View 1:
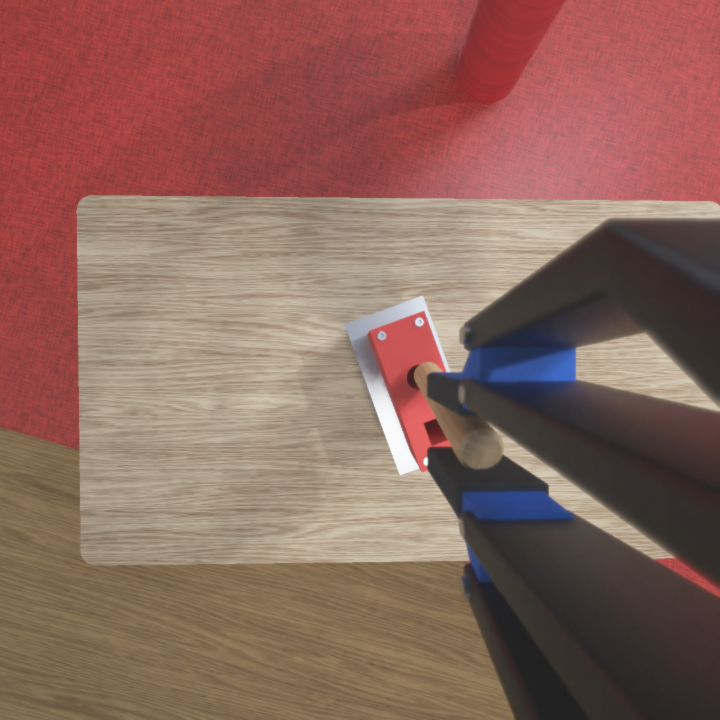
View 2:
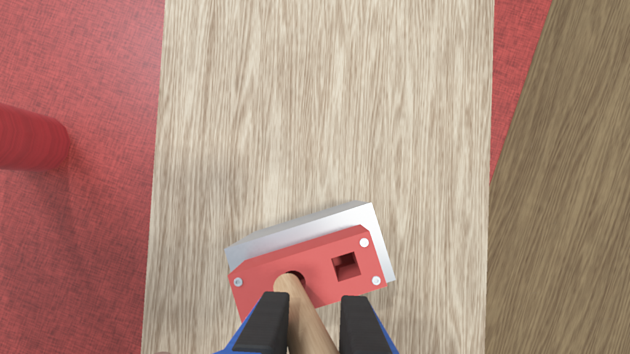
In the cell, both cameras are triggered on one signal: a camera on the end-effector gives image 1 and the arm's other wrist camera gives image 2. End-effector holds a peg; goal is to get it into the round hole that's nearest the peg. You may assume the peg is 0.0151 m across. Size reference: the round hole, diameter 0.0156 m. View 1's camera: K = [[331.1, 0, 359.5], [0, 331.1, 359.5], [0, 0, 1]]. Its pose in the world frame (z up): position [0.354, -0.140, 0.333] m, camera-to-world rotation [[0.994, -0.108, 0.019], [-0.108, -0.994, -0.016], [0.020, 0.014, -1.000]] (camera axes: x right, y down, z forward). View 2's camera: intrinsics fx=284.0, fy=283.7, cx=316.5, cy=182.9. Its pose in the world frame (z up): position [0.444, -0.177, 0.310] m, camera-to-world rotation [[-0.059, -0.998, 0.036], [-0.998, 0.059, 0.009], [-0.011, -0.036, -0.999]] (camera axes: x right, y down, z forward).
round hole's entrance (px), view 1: (419, 377)
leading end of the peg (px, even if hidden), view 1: (427, 374)
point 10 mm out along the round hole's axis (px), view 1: (423, 378)
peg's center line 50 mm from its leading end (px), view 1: (452, 410)
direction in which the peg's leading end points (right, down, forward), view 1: [-0.02, -0.26, 0.97]
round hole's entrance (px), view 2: (292, 283)
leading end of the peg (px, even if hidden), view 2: (286, 286)
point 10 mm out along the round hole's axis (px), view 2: (291, 288)
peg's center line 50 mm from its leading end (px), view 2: (303, 328)
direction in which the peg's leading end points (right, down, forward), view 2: [-0.23, 0.02, 0.97]
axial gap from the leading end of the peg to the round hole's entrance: 11.1 mm
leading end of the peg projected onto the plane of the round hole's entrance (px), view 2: (288, 280)
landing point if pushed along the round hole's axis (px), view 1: (422, 373)
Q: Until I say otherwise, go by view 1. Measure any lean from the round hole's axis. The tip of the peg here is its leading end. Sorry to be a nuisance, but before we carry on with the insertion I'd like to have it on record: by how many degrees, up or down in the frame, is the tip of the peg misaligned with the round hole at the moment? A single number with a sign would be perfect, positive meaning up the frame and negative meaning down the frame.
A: +14°
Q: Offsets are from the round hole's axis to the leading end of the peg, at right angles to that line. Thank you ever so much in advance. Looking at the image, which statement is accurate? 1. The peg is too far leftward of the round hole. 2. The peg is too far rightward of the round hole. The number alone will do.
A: 2
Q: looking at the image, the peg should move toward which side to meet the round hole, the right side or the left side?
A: the left side
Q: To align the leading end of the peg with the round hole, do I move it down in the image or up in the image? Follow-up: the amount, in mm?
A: down, 2.6 mm
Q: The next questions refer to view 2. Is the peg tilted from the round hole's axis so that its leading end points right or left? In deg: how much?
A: left, 14°
